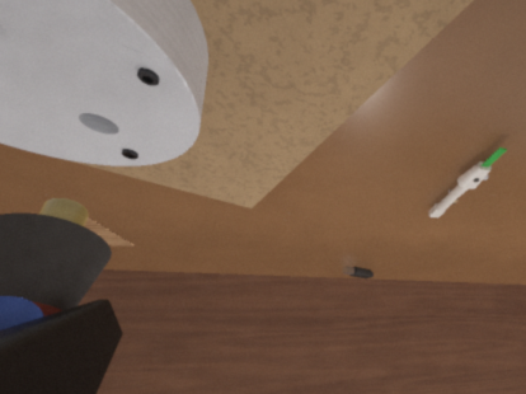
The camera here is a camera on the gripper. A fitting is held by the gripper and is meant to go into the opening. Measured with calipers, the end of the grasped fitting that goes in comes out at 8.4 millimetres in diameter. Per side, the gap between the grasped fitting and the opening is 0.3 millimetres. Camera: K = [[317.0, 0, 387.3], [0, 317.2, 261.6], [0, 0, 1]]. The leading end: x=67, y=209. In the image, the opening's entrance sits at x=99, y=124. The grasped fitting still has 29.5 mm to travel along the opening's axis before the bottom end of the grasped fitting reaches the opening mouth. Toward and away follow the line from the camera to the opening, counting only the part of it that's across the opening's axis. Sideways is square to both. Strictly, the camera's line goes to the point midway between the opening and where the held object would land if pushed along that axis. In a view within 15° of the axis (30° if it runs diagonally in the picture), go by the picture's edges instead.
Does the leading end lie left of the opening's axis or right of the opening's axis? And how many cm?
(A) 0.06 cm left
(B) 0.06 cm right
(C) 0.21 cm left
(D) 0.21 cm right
C

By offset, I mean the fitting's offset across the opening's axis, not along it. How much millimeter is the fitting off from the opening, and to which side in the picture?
2.1 mm to the left

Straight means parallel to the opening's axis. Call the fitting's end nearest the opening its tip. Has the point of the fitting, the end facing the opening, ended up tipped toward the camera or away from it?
Away from it

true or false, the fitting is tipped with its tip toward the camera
false

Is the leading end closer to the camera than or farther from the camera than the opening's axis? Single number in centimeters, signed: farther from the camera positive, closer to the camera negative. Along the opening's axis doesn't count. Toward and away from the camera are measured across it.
-0.28

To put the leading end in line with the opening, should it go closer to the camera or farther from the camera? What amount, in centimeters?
0.28 cm farther
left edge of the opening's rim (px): x=78, y=116
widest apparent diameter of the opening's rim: 43 px
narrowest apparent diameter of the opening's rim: 16 px
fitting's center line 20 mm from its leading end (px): x=39, y=272
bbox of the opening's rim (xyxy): [78, 113, 119, 134]
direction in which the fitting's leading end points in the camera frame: [-0.23, -0.80, 0.55]
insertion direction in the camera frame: [-0.05, -0.96, 0.28]
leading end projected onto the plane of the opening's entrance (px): x=91, y=115
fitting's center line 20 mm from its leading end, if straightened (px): x=48, y=284
